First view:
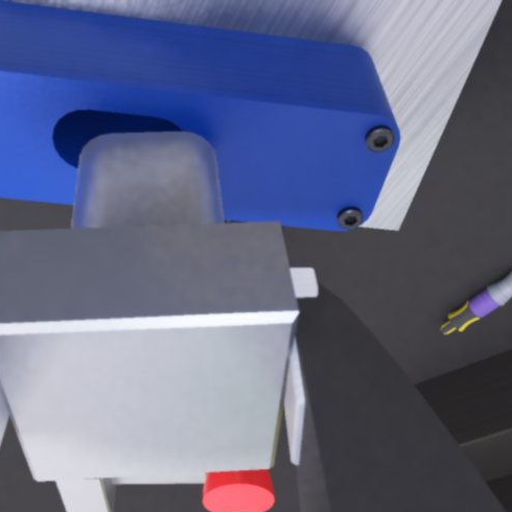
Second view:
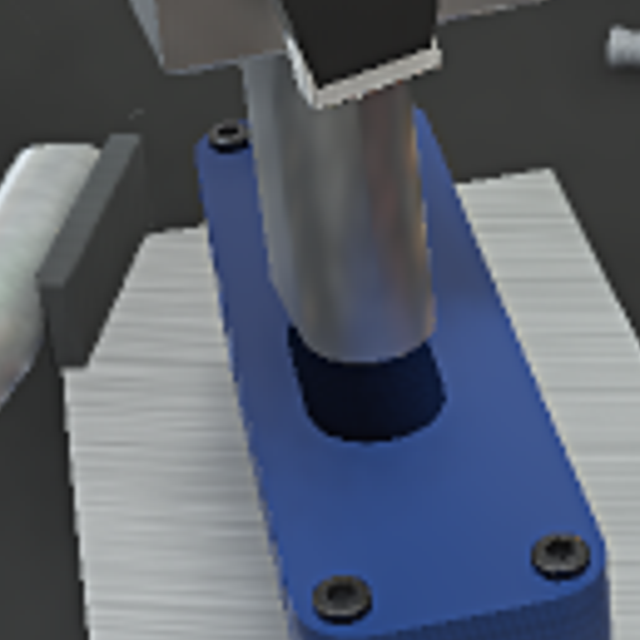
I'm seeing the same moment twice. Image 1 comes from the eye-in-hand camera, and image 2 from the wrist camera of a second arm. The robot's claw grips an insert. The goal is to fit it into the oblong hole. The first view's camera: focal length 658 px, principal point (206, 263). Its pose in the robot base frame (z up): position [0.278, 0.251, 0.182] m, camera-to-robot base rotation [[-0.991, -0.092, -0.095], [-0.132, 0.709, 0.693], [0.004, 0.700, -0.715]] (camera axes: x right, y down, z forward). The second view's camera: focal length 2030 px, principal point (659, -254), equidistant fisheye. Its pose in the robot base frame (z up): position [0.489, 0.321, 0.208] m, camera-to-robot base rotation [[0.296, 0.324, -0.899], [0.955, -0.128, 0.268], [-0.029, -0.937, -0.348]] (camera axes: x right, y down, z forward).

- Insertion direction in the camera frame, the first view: [0.00, -0.70, 0.71]

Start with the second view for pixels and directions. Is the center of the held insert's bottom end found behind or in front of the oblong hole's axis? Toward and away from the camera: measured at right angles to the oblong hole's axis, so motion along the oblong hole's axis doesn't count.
Behind

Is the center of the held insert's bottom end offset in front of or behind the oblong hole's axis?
Behind
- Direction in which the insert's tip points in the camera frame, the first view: [-0.06, -0.71, 0.70]
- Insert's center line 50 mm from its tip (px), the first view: (148, 330)

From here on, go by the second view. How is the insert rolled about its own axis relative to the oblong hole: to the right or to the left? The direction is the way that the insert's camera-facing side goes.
Right
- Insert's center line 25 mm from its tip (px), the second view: (330, 129)

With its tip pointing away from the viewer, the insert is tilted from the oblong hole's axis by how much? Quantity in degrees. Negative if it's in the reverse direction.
-3
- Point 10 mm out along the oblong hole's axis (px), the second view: (355, 299)

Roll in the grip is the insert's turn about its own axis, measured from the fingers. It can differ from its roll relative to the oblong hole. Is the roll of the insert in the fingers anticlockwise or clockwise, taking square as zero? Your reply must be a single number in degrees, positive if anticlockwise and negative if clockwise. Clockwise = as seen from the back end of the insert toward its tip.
-2
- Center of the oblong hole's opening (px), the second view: (364, 363)
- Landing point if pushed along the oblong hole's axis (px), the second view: (355, 333)

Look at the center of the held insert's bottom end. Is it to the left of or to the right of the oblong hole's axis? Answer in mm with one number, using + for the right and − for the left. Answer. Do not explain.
-0.6

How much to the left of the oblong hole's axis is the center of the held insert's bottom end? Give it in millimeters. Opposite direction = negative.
0.6
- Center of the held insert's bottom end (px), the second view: (351, 304)
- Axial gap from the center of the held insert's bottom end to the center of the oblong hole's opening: 4.6 mm
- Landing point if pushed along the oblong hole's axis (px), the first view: (149, 148)
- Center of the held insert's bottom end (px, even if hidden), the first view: (148, 160)
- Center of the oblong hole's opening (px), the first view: (121, 145)

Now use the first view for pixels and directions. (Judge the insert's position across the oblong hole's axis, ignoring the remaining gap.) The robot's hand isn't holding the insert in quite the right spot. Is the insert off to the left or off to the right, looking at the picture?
It's off to the right.
